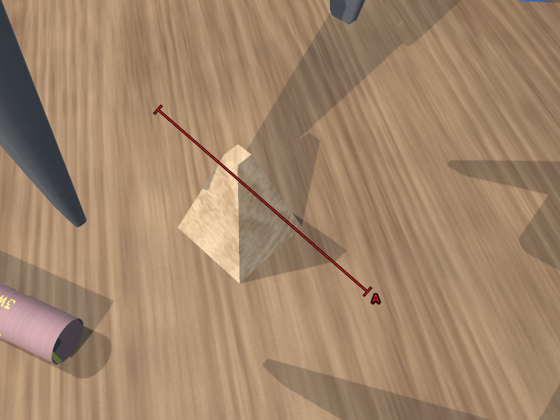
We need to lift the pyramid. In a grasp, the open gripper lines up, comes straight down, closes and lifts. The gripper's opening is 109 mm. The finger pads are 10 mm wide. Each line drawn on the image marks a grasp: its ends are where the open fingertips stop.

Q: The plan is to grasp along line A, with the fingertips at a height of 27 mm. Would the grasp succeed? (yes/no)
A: yes
